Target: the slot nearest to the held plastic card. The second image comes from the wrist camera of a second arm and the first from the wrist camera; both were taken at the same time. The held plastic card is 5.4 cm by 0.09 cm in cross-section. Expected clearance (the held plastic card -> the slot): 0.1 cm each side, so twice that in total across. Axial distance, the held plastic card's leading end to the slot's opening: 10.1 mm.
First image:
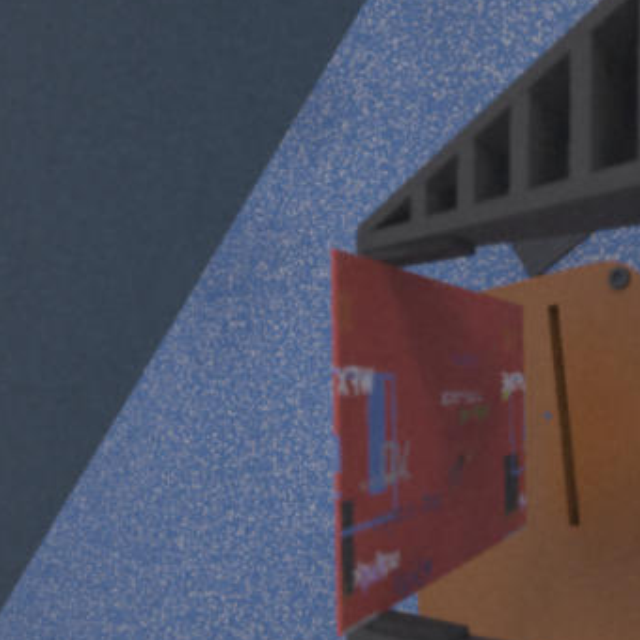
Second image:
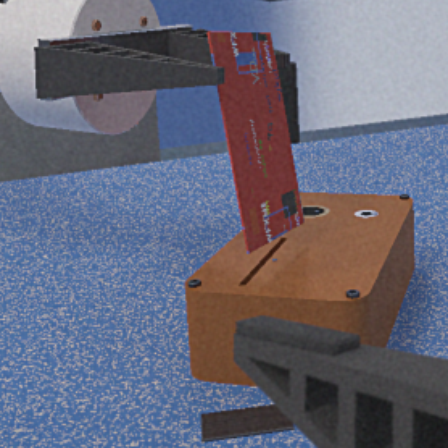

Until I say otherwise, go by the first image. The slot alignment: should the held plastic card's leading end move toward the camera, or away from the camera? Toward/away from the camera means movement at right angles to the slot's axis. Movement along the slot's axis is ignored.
Toward

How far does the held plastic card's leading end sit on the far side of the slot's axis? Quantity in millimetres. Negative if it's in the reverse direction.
6.0

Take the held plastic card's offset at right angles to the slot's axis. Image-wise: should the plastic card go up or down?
Up

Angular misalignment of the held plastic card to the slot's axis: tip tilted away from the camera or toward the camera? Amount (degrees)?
Away, 10.6 degrees

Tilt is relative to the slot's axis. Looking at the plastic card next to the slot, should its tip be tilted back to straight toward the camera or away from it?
Its tip should be tilted back toward the camera.

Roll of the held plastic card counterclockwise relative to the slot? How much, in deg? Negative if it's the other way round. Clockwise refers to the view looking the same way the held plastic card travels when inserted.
-7.1

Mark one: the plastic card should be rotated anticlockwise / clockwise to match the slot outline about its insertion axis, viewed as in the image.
anticlockwise

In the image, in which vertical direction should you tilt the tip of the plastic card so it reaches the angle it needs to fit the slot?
Down

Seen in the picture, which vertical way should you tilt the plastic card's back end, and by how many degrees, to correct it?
Up, 3.6°

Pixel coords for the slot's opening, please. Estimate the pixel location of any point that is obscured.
(563, 413)

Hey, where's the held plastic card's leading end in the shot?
(523, 416)

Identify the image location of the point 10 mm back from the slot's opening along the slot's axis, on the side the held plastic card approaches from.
(545, 411)

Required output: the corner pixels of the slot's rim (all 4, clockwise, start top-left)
(547, 305), (557, 303), (580, 526), (569, 526)

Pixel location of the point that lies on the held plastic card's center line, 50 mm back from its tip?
(440, 428)

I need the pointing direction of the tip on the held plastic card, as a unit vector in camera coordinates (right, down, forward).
[0.41, -0.02, 0.91]

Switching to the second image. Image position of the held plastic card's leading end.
(278, 237)

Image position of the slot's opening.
(265, 259)

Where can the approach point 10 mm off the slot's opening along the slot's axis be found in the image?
(263, 236)

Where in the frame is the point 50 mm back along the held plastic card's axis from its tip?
(256, 118)

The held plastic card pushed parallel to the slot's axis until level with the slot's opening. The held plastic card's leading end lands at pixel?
(279, 260)

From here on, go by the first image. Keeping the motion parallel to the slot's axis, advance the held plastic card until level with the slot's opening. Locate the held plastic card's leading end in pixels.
(541, 418)
